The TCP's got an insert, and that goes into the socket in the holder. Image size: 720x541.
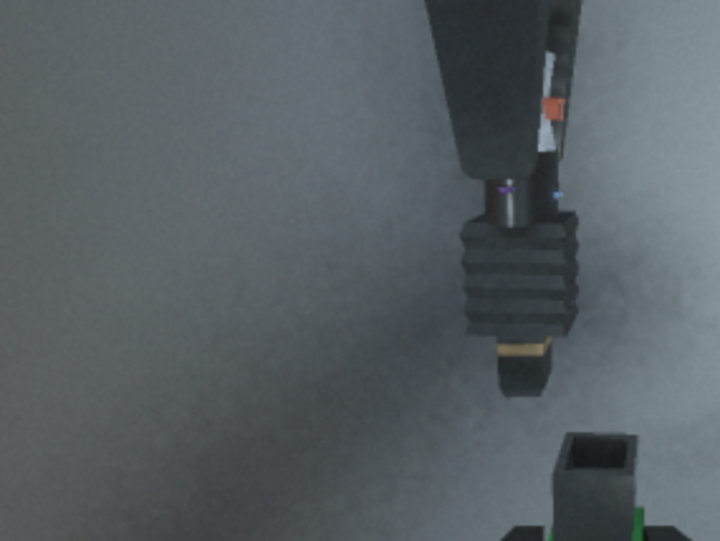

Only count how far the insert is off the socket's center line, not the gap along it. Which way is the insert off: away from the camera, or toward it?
away
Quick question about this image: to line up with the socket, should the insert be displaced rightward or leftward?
It should be displaced rightward.
